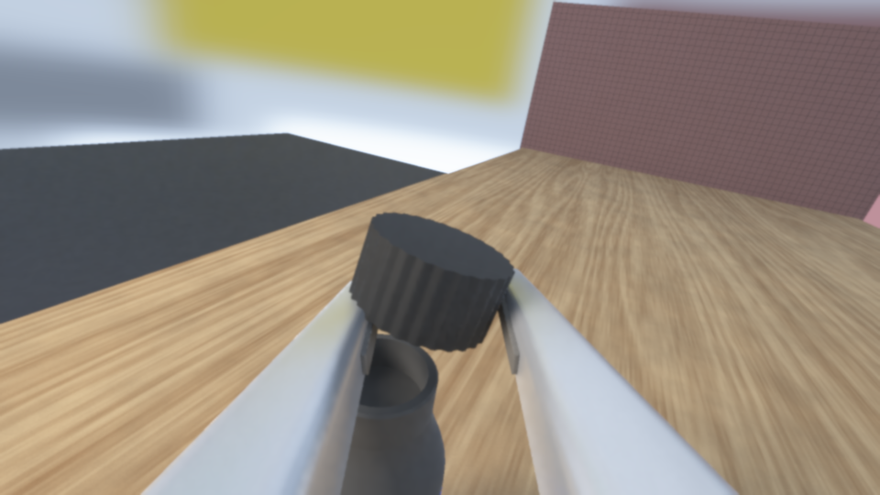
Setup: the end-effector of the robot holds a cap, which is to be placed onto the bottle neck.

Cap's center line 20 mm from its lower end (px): (443, 243)
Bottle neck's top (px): (380, 368)

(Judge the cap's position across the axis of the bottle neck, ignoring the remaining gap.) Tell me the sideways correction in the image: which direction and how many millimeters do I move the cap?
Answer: Left, 8.9 mm
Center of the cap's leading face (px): (419, 306)
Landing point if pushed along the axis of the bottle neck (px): (411, 359)
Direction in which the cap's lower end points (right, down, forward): [-0.34, 0.89, 0.29]

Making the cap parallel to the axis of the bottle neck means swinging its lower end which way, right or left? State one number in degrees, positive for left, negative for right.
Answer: -11

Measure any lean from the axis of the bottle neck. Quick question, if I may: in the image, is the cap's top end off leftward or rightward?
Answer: It is off 11° rightward.
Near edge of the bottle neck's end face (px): (371, 414)

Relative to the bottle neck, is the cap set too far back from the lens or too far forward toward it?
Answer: Too far back from the lens, 5.5 mm.

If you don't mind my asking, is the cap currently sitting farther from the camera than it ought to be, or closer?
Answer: farther
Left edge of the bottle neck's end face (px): (322, 362)
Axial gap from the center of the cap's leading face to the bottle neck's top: 19.2 mm

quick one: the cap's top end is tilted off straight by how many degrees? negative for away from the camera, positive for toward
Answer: -5°

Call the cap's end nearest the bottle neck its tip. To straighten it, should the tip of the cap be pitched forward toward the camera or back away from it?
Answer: The tip should be pitched back away from the camera.
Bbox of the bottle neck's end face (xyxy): [320, 333, 436, 415]
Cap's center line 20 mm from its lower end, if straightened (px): (429, 242)
